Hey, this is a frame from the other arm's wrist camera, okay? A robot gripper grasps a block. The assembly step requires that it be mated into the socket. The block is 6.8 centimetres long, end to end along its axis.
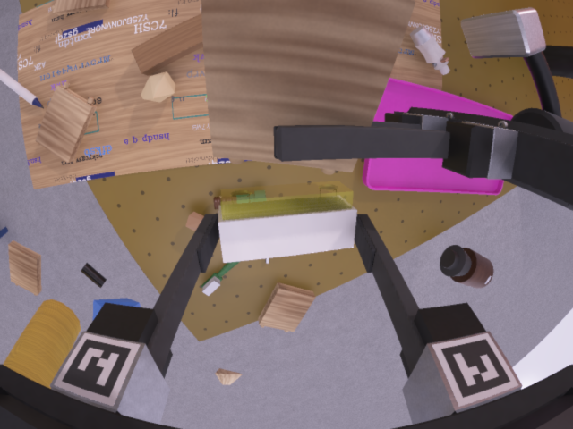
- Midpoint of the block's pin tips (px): [282, 164]
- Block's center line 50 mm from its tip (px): [300, 37]
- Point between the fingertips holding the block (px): [267, 137]
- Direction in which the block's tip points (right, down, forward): [-0.11, 0.56, 0.82]
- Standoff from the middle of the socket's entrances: 10 mm
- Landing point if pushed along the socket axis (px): [282, 189]

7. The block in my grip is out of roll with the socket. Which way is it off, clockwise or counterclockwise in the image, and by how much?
Clockwise, by 13.7°.

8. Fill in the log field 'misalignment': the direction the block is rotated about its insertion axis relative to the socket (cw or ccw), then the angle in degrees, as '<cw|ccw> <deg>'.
cw 13.7

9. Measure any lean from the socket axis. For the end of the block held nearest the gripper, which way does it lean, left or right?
right

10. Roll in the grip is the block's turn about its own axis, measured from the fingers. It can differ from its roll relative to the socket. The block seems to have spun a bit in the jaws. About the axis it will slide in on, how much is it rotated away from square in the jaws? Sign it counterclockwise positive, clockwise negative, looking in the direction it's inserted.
-13.8°

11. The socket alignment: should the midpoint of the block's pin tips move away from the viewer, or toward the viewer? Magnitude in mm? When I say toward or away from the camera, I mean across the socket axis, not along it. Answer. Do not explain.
Toward, 1 mm

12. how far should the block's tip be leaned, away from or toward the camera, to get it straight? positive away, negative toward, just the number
-33.6°

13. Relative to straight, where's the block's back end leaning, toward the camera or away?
It's leaning toward the camera.
